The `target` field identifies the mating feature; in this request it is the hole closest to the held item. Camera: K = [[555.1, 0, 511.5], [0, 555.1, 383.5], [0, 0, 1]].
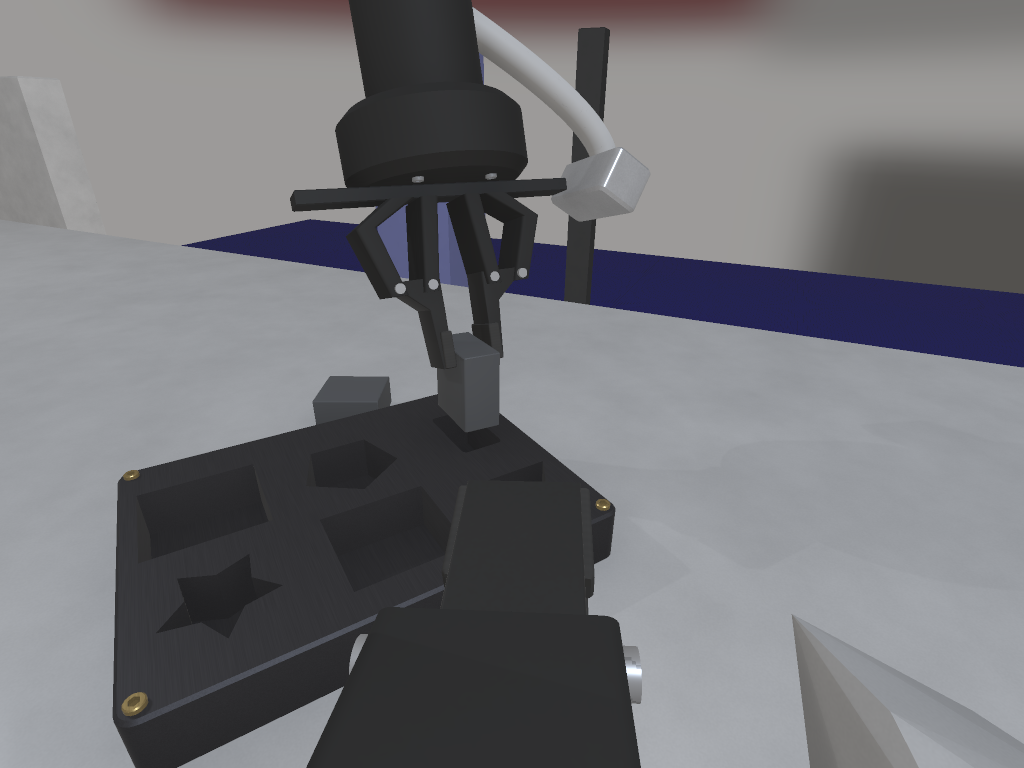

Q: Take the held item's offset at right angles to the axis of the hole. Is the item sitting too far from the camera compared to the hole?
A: Yes
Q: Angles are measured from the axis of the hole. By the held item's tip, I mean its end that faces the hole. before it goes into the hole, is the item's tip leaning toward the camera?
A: yes
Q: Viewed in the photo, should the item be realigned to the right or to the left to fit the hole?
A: Left
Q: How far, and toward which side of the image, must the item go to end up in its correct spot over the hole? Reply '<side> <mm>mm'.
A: left 1.4mm
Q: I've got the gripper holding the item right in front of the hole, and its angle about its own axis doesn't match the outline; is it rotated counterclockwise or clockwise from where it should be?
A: It's rotated 3.2° clockwise from where it should be.
